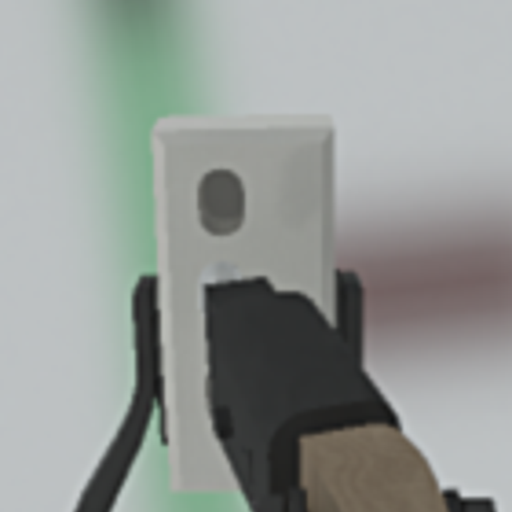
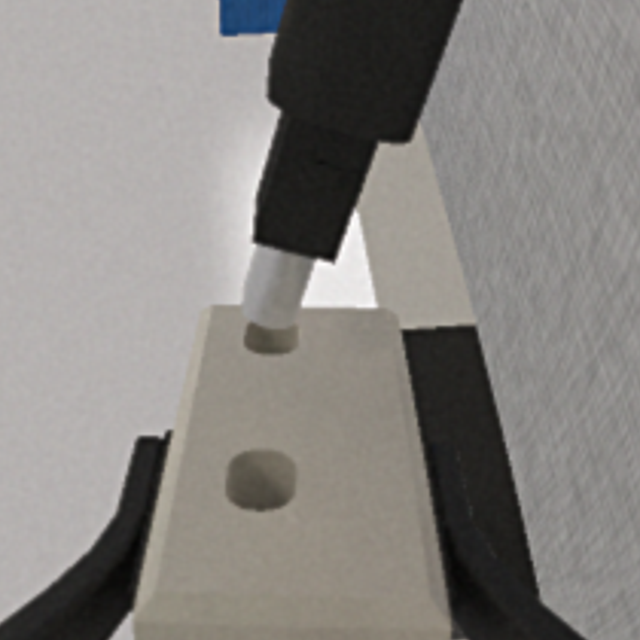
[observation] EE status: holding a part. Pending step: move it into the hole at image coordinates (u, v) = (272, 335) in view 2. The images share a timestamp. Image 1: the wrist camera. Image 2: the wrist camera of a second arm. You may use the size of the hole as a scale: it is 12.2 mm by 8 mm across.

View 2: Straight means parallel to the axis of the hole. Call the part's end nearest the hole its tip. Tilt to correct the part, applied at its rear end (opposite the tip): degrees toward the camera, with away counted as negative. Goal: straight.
-6°
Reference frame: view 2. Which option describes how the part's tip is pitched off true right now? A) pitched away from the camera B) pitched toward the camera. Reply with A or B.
A
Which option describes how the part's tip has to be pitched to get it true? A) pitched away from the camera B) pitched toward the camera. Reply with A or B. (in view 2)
B
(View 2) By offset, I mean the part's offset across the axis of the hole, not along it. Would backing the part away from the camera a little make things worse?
No
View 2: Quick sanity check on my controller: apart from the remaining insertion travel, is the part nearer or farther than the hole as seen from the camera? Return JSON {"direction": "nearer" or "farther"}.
{"direction": "nearer"}
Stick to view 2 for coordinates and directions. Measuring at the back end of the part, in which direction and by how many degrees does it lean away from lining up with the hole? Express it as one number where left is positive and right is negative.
-15°
